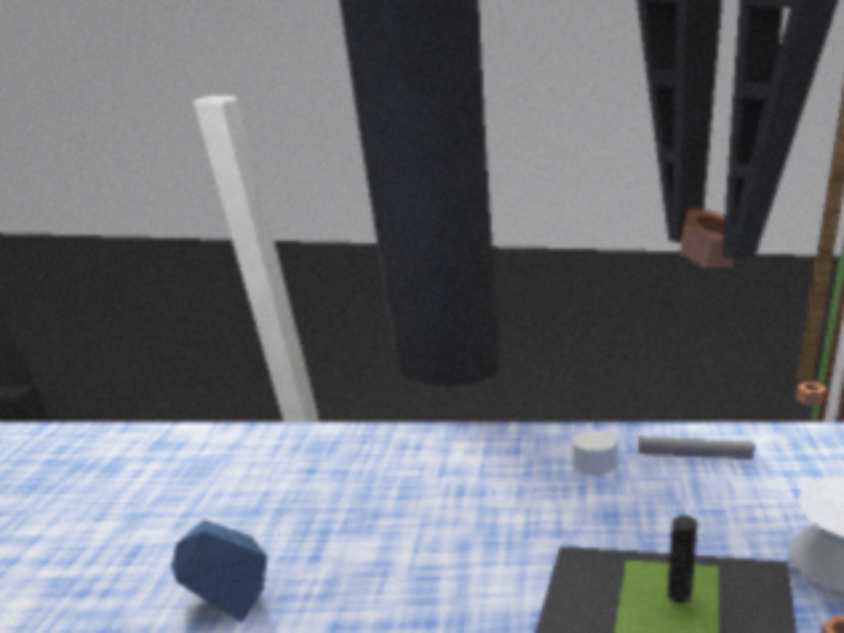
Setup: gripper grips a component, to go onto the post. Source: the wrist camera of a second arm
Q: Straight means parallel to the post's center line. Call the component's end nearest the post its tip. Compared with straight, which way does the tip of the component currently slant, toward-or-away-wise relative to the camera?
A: Away from the camera
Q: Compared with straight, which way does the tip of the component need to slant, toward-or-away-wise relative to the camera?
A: Toward the camera
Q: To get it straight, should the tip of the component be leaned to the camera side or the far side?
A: Lean it 12° to the camera side.
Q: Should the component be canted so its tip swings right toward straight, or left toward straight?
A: Right
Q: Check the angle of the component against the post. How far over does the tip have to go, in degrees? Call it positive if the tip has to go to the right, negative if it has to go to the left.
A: +11°
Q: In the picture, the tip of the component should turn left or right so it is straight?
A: right
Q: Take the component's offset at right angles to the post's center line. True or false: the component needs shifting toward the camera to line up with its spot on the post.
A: True
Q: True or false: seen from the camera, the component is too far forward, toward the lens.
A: False
